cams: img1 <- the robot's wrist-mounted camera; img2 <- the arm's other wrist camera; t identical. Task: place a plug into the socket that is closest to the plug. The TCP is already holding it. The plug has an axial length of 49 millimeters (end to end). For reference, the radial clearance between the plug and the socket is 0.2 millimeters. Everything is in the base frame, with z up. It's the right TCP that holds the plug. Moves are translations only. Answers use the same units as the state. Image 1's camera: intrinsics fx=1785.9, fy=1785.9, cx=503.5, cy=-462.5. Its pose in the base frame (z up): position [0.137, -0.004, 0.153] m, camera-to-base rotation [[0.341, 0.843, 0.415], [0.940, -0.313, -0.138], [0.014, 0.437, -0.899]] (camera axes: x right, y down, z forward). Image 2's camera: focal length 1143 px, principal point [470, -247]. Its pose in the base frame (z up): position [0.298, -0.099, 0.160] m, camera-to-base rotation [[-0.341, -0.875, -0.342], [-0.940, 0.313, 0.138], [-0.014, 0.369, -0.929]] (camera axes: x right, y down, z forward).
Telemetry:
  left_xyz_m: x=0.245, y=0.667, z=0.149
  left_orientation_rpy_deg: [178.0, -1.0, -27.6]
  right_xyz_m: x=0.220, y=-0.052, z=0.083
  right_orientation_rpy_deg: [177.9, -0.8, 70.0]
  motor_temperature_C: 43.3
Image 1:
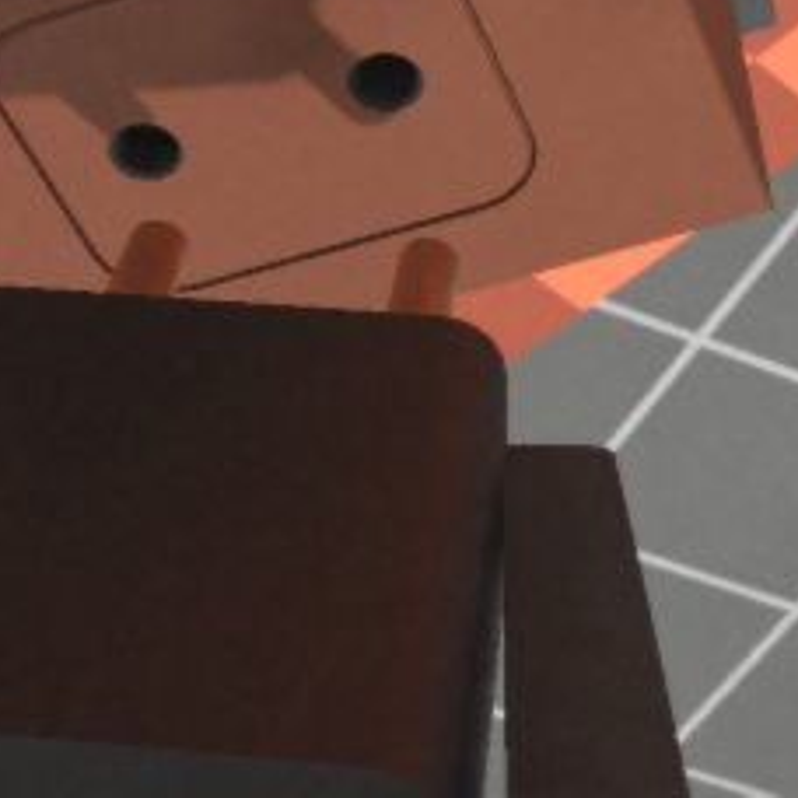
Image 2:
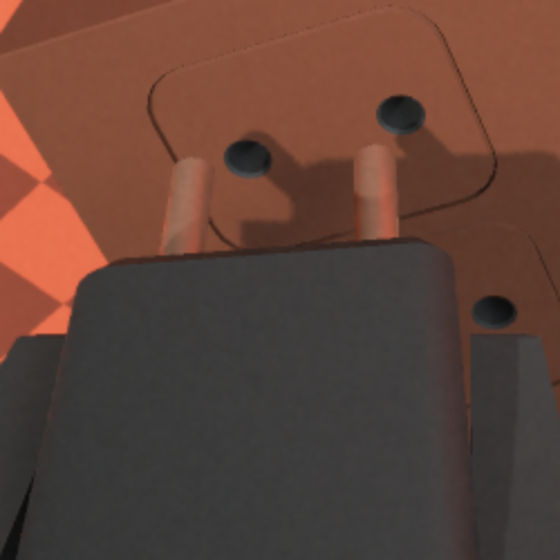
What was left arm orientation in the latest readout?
[178.0, -1.0, -27.6]

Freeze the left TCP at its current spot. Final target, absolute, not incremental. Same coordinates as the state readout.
x=0.245, y=0.667, z=0.149
